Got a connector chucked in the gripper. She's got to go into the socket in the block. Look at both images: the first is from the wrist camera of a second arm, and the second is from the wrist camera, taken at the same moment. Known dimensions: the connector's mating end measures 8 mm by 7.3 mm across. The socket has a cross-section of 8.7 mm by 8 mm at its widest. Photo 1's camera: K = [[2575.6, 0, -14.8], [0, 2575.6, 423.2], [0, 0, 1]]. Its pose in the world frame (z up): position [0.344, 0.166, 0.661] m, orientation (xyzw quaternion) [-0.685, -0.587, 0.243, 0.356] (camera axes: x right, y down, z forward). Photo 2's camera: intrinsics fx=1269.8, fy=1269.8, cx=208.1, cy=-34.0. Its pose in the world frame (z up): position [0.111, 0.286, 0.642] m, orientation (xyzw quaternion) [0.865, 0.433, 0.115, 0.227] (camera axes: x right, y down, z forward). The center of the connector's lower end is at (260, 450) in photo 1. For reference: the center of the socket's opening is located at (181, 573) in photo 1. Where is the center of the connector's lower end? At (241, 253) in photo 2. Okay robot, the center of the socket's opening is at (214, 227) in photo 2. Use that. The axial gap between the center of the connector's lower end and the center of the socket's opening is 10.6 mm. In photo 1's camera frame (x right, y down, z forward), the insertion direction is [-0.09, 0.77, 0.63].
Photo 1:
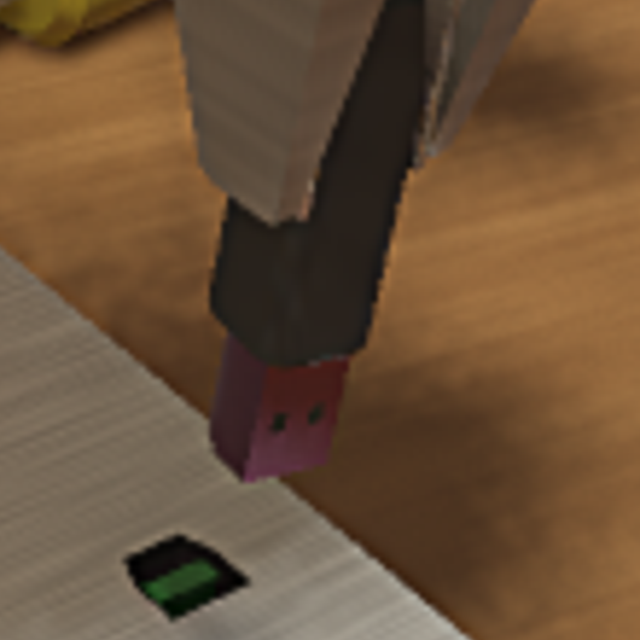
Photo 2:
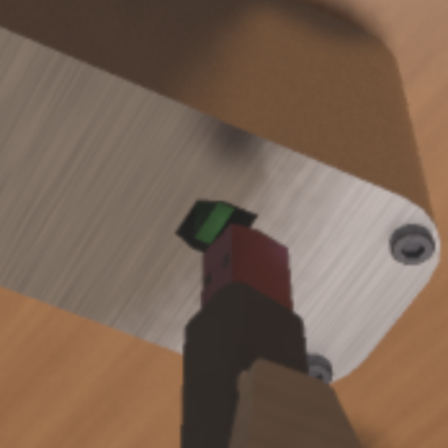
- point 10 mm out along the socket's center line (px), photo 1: (198, 480)
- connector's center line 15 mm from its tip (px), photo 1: (292, 294)
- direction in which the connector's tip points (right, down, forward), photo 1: [-0.11, 0.81, 0.58]
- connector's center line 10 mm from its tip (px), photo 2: (243, 312)
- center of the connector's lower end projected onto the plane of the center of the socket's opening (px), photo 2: (239, 193)
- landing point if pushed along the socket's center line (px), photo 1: (240, 548)
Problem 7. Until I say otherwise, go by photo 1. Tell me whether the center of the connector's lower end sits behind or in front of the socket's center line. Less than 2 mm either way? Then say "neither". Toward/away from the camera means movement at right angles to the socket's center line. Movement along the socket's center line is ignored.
behind
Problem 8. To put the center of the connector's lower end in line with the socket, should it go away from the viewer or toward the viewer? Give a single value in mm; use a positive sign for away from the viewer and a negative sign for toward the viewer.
-4.4
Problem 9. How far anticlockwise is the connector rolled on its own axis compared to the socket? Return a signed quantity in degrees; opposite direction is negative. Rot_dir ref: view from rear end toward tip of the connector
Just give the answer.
-9
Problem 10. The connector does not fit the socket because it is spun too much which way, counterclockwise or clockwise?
clockwise
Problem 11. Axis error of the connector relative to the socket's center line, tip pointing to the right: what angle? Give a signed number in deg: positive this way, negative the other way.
-1
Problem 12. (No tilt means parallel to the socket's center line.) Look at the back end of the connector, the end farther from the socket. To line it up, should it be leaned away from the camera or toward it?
Toward it
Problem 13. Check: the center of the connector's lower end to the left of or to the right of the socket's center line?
right
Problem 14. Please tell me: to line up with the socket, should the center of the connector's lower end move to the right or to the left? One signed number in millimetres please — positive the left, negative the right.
4.4
